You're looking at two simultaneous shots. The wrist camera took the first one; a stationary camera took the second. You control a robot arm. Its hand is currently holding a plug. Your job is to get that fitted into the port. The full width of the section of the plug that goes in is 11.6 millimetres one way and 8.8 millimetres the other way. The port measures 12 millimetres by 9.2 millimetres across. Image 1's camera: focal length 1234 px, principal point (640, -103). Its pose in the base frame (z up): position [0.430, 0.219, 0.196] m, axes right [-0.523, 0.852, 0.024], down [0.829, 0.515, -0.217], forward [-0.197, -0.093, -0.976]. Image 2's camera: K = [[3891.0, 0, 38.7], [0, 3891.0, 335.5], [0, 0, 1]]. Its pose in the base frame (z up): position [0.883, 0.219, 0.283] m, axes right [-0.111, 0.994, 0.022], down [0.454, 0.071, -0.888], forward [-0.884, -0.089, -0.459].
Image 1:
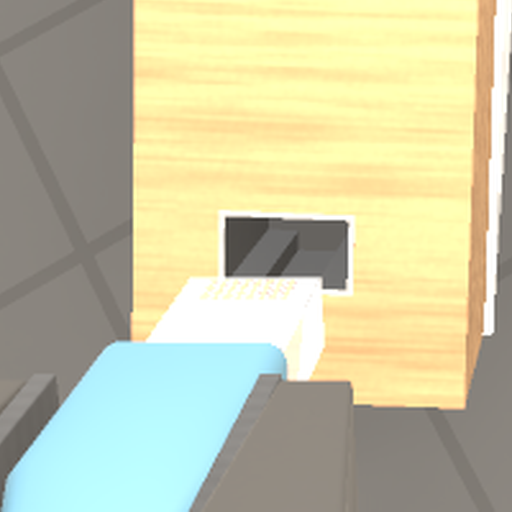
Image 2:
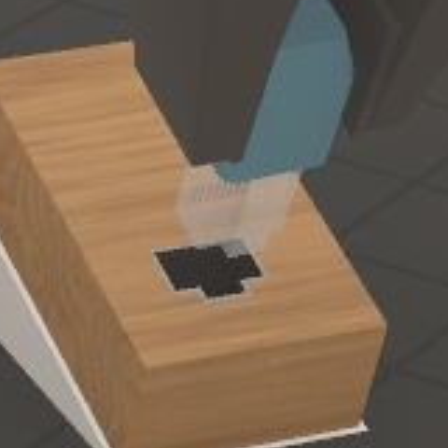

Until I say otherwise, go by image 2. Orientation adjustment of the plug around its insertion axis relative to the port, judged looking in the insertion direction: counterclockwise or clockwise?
clockwise
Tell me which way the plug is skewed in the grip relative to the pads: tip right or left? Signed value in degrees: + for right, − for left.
0
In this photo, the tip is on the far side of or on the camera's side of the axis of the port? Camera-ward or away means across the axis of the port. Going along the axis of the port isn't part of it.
Camera's side
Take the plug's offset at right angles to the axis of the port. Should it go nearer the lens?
No
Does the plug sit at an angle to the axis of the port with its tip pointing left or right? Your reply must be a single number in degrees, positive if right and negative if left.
-3
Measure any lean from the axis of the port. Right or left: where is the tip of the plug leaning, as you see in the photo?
left
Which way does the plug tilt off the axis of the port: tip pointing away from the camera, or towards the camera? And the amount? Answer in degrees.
Away, 5 degrees
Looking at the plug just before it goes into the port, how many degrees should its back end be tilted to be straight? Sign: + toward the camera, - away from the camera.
-5°
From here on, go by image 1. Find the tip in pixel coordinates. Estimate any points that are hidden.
(258, 310)
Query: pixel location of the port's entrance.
(286, 253)
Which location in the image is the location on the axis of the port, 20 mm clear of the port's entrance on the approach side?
(218, 347)
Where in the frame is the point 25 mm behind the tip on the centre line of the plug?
(150, 498)
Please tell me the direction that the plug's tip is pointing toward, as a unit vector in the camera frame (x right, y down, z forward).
[0.00, -0.20, 0.98]
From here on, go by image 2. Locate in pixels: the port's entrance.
(208, 264)
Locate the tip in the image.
(227, 221)
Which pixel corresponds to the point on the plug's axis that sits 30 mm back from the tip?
(281, 51)
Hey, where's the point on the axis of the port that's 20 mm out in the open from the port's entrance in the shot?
(237, 143)
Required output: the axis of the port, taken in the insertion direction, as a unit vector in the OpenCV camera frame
[-0.14, 0.71, 0.69]
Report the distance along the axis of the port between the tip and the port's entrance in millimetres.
8.9 mm
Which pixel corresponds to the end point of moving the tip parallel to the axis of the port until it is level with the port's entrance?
(214, 274)
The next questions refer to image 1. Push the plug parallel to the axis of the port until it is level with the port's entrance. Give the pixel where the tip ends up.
(285, 271)
